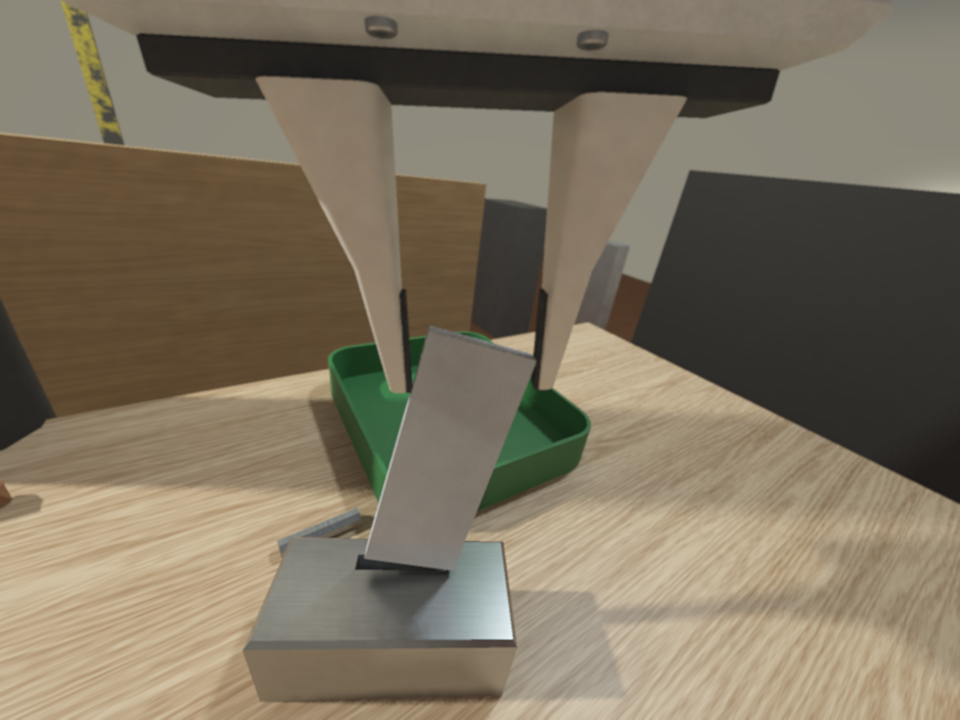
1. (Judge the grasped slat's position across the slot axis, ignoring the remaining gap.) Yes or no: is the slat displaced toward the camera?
Yes

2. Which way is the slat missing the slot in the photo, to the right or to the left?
It's missing it to the right.

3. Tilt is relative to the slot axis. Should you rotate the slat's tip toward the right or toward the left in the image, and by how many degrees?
Toward the right, 12.1°

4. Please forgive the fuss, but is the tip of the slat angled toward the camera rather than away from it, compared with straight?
Yes
